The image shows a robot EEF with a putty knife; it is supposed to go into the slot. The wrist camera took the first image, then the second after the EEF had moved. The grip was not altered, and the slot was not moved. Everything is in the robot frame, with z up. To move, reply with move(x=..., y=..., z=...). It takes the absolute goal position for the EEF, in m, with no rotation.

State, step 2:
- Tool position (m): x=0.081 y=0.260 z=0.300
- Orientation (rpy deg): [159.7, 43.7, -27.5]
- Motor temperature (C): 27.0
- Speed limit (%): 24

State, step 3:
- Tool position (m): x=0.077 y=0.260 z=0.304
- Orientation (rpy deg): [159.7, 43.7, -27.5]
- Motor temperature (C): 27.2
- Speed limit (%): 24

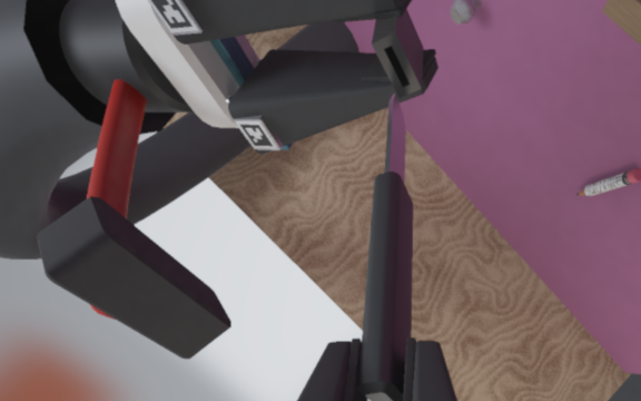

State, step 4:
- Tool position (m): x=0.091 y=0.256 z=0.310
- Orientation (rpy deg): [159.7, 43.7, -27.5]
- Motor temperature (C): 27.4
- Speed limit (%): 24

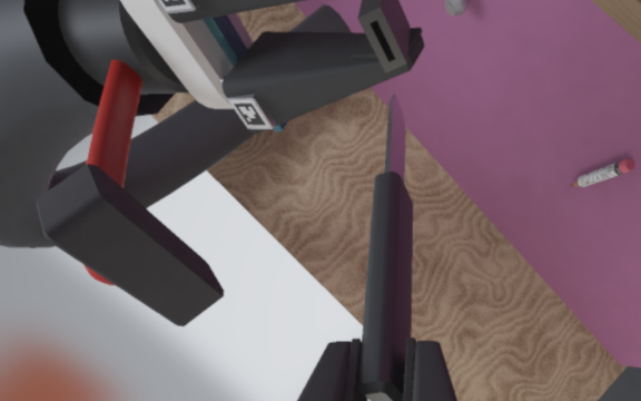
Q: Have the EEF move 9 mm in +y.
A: move(x=0.091, y=0.265, z=0.310)
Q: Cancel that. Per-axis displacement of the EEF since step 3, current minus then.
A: x=0.014 y=-0.004 z=0.006
